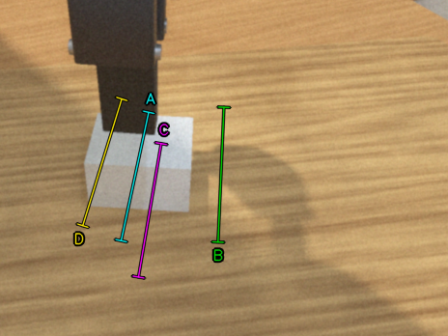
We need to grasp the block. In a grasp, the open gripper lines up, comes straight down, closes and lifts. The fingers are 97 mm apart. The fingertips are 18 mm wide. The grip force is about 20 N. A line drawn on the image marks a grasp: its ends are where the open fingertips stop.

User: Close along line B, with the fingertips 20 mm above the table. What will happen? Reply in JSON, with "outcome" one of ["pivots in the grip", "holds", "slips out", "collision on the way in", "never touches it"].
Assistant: {"outcome": "never touches it"}
